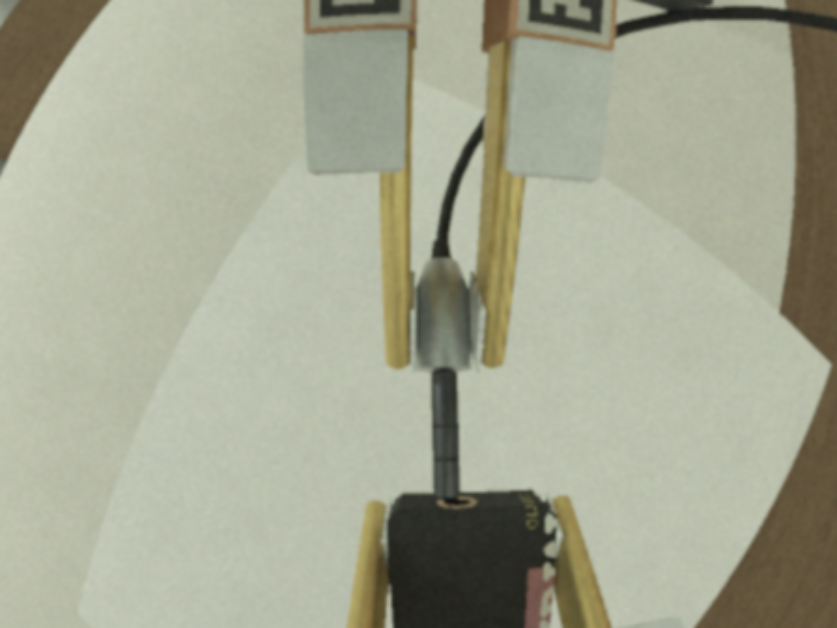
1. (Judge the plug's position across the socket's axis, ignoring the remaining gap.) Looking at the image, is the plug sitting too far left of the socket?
Yes

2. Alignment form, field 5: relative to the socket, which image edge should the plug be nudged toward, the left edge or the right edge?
Right edge

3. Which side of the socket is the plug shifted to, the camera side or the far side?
The camera side, 4.4 mm.

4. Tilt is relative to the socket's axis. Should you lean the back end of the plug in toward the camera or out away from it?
toward

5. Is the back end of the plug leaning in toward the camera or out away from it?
away

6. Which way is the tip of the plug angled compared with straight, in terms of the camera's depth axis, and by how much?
Toward the camera, 5.3°
